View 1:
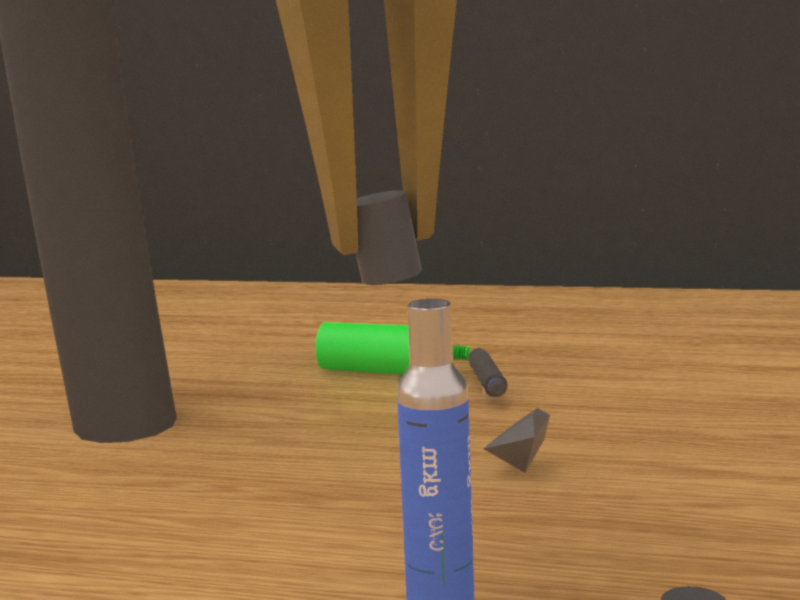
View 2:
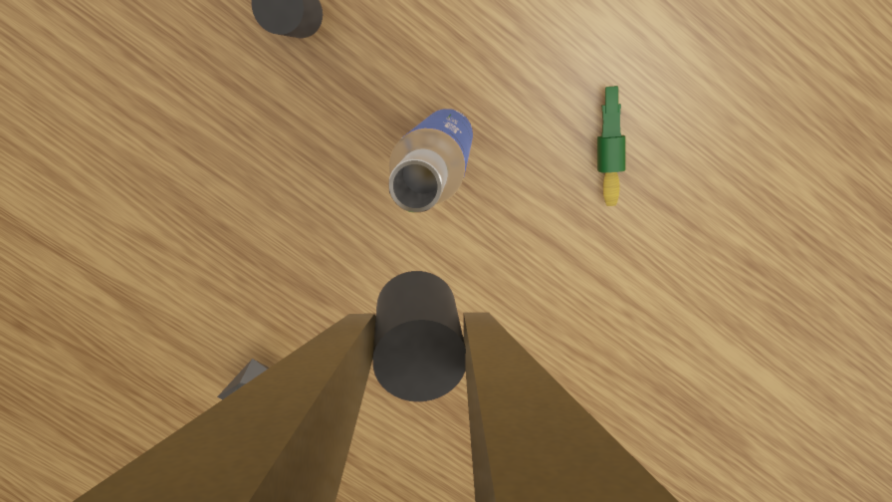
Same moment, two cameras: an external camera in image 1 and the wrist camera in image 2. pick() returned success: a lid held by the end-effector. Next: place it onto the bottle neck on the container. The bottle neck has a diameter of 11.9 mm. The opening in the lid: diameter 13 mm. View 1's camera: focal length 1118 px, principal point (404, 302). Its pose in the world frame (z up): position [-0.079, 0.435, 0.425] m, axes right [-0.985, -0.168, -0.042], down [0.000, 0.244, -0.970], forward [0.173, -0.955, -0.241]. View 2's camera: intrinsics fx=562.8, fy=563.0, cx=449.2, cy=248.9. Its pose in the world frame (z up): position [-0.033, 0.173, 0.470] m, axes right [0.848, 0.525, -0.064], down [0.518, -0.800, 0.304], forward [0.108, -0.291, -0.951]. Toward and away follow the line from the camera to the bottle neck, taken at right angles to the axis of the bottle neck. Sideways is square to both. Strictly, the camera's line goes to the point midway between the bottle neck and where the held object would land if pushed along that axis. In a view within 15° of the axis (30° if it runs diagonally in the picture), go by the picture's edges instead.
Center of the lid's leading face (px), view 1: (392, 276)
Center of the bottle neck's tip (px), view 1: (429, 303)
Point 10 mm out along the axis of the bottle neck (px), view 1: (427, 267)
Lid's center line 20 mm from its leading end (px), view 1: (377, 210)
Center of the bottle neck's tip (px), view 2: (415, 186)
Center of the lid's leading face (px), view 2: (416, 306)
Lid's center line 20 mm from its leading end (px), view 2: (419, 352)
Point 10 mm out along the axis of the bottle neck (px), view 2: (409, 196)
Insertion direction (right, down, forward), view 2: [0.06, -0.30, 0.95]
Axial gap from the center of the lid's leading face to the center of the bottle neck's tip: 2 mm
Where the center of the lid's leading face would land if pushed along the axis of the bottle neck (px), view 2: (417, 302)
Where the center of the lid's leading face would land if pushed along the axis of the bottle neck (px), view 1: (392, 284)
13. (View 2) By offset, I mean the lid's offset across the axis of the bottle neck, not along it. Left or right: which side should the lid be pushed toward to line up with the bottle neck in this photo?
left
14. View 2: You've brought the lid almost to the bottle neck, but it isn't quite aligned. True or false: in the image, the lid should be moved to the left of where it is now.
True
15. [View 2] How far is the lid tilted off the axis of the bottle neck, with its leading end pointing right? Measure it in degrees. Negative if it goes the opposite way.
-9
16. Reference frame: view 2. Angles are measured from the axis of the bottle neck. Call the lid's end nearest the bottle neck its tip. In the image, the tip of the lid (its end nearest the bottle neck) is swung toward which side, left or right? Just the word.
left
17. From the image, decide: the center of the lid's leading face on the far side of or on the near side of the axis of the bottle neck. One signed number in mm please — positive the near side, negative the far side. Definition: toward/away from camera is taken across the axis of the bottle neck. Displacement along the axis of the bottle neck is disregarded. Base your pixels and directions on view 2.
-25
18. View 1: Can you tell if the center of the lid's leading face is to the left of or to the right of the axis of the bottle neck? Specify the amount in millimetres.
Left, 10 mm
